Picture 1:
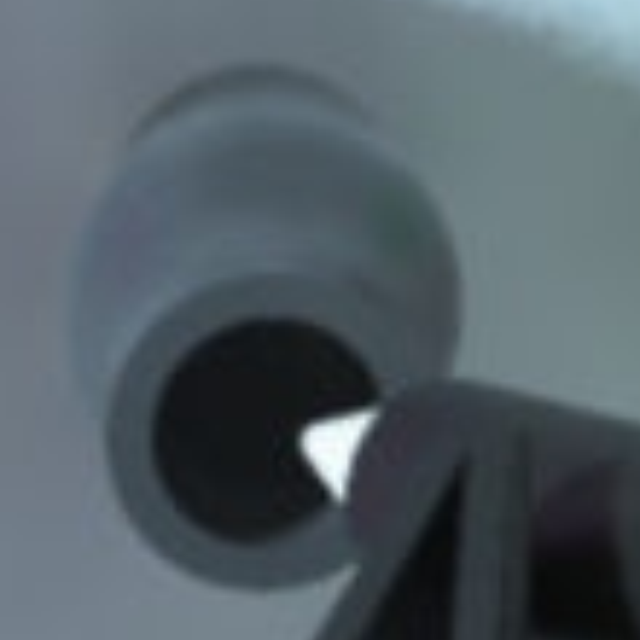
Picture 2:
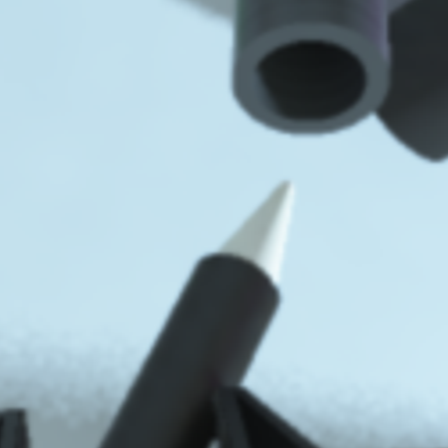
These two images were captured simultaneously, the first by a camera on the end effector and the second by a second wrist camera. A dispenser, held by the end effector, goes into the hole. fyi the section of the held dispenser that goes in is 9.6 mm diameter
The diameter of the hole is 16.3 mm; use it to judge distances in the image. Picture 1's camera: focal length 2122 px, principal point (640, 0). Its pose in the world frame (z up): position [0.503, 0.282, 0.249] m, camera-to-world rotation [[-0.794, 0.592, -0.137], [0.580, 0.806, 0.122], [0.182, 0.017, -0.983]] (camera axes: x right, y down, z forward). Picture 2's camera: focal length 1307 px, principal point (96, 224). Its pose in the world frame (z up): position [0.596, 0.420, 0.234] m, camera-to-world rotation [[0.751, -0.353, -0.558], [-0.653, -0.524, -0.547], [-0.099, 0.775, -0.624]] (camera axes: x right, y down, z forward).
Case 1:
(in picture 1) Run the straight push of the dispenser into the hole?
No. Tilt the dispenser's rear end 21.1° to the left and 2.8° toward the bottom of the picture, pivoting on its tip. Move the dispenser 2.8 mm to the left and 3.0 mm toward the bottom of the picture. Then push it straight in.
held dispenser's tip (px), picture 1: (318, 441)
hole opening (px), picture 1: (270, 432)
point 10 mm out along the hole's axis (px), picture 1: (271, 466)
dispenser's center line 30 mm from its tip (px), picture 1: (553, 527)
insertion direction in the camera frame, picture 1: [-0.18, -0.02, 0.98]
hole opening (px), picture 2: (309, 81)
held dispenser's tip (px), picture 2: (287, 184)
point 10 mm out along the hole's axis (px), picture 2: (309, 133)
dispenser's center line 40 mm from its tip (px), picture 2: (165, 426)
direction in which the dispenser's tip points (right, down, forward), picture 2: [0.44, -0.74, 0.50]
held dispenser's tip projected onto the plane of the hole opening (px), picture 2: (288, 96)
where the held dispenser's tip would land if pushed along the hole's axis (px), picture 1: (310, 388)

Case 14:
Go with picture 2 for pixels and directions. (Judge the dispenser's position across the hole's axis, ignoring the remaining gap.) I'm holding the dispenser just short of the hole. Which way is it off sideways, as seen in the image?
Left.

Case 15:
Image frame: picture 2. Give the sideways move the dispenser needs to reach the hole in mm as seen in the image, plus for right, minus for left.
+2.9 mm
